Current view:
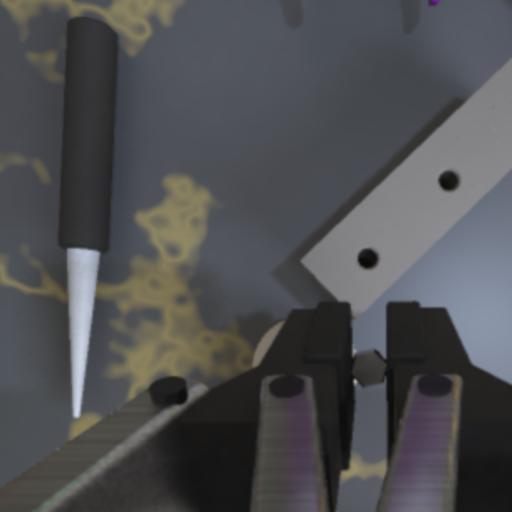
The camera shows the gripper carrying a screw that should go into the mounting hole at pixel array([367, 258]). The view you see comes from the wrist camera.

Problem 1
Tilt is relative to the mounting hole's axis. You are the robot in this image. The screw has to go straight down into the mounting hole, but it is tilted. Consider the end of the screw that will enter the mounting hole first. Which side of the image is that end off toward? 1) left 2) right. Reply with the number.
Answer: 2
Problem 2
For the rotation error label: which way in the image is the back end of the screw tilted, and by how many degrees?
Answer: Left, 5°
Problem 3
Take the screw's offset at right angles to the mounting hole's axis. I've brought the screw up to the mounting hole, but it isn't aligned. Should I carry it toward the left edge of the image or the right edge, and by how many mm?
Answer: The left edge, 0.9 mm
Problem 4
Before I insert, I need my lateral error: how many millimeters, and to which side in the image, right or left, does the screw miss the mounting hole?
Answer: 0.9 mm, right
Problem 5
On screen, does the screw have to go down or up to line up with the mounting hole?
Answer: Up
